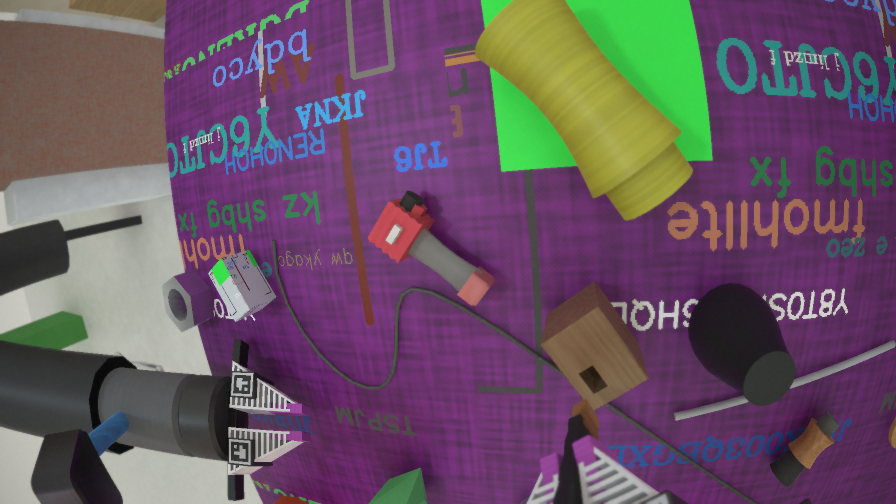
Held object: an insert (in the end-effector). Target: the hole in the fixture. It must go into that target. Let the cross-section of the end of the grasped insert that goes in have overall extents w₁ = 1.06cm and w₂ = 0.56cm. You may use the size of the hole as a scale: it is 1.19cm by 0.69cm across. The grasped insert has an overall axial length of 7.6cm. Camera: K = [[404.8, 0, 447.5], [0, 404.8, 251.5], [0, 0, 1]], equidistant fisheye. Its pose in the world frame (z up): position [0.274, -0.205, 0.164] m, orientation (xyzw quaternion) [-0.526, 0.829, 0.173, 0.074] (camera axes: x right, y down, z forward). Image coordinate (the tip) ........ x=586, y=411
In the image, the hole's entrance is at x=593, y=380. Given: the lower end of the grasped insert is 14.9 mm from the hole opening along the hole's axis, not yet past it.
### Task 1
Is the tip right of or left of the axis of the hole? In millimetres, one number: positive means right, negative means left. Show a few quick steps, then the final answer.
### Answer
Tip at x=586, y=411, hole at x=593, y=380
Gap along the axis ≈ 14.9 mm
Pushed straight in, it lands at x=586, y=391
Its miss has a component of 6.9 px left
Scale that way ≈ 2.42 px/mm
Offset = 6.9 / 2.42 = 2.9 mm
Answer: -2.9
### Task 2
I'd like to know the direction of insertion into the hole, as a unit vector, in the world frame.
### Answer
[0.00, 0.00, -1.00]
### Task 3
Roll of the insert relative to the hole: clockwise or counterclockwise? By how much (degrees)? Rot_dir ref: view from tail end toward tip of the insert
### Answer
4 deg clockwise
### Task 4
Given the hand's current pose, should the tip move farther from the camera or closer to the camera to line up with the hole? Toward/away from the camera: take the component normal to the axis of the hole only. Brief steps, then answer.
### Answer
Tip at x=586, y=411, hole at x=593, y=380
Gap along the axis ≈ 14.9 mm
Pushed straight in, it lands at x=586, y=391
Its miss has a component of 11.2 px farther from the camera
Scale that way ≈ 2.08 px/mm
Offset = 11.2 / 2.08 = 5.4 mm
Answer: Closer
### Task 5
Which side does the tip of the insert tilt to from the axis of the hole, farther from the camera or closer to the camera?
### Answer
Farther
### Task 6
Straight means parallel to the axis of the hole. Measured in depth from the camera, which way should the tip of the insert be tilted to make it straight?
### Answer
Toward the camera
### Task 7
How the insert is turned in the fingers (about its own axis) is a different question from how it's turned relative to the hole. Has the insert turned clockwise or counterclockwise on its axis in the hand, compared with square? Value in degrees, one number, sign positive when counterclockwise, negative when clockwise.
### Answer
-4
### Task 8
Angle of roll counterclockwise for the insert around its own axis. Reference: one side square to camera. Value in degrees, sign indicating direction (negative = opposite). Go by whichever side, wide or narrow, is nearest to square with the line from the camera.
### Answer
32
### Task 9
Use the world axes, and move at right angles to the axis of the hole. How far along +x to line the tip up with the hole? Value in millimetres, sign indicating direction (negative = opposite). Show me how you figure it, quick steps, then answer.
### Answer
Move right ≈ 2.8 mm, along [-0.31, -0.95, 0.00]
Move farther from the camera ≈ -5.4 mm, along [-0.95, 0.31, 0.00]
x: 2.8 × -0.31 + -5.4 × -0.95 = 4.3 mm
Answer: 4.3
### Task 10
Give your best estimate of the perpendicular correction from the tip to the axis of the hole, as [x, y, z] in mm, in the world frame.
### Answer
[4.2, -4.4, 0.0]
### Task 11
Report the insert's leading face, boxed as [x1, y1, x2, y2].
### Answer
[573, 398, 598, 424]
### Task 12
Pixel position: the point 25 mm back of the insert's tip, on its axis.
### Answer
x=582, y=450
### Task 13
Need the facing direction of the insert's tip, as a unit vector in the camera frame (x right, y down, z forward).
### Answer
[0.34, -0.16, 0.93]
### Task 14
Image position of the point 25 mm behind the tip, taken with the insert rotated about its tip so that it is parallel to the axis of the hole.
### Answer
x=584, y=453
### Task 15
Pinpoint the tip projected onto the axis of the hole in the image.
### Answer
x=593, y=399
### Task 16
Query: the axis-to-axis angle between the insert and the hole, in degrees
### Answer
4
